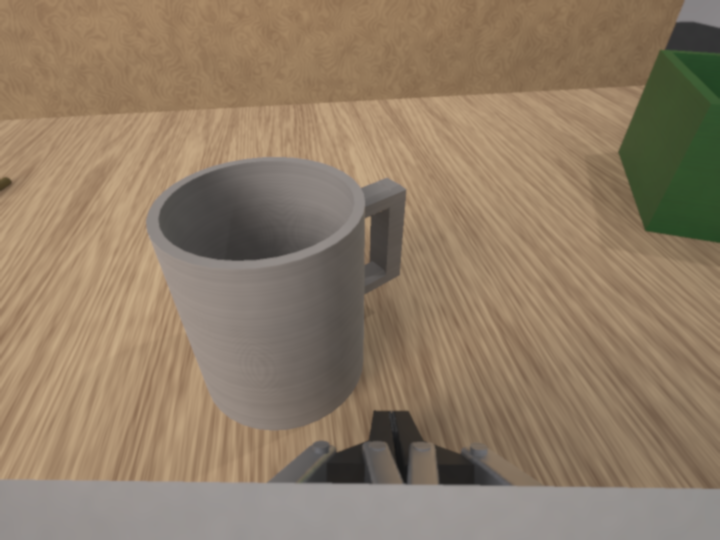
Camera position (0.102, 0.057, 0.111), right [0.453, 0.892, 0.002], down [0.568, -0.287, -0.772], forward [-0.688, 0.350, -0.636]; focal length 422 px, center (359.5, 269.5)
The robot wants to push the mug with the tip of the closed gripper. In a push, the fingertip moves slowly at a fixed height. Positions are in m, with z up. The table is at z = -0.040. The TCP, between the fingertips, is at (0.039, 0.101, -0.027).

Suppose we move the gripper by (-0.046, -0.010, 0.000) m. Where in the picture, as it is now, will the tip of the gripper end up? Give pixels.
(313, 354)

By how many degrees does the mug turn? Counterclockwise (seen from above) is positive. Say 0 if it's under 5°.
0
